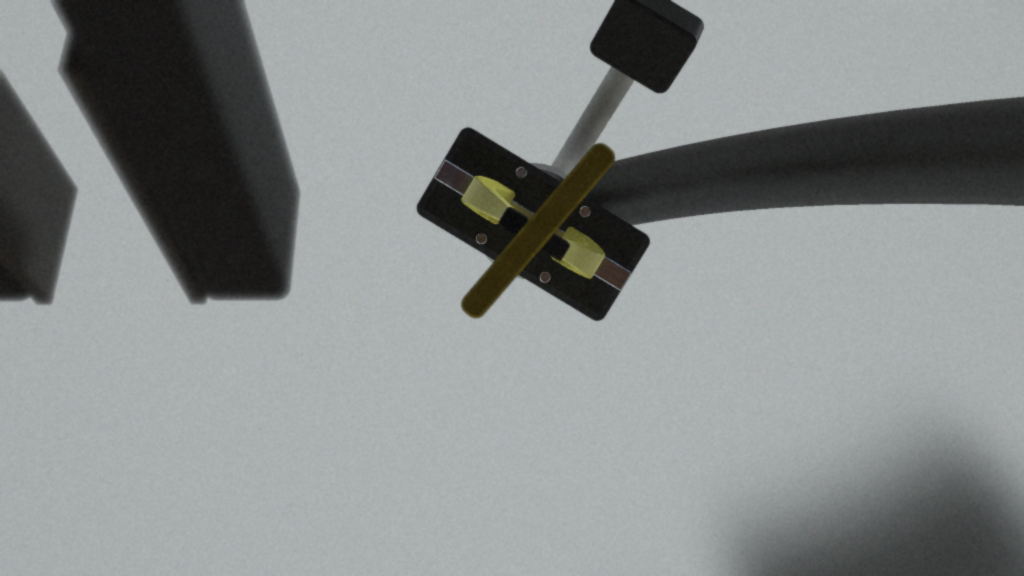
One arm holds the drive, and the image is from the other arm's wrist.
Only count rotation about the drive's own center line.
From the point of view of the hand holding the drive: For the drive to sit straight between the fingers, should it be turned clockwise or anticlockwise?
Clockwise
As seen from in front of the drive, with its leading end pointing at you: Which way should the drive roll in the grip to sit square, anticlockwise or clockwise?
Anticlockwise
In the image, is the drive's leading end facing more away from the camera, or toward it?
Toward
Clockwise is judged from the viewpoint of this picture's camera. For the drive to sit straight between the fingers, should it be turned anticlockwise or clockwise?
Anticlockwise
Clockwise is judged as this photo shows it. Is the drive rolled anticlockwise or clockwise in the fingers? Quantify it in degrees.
Clockwise, 9 degrees
